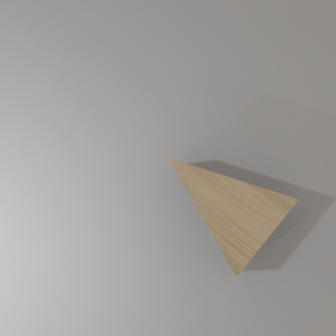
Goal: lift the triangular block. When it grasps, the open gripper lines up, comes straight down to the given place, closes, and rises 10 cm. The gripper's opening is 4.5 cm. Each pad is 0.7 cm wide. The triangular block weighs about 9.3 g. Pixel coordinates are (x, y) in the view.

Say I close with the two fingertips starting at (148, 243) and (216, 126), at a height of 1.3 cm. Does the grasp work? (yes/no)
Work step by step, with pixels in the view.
Way in: clear.
The fingers overlap it by 1.1 cm from their tips.
Width at the pads: 0.9 cm
Once gripped, the pads press on it about 20° from head-on.
Weight: about 9.3 g
Center of mass: (233, 212), 1.9 cm horizontally from the middle of where it's gripped
The pads can hold that.
Answer: yes
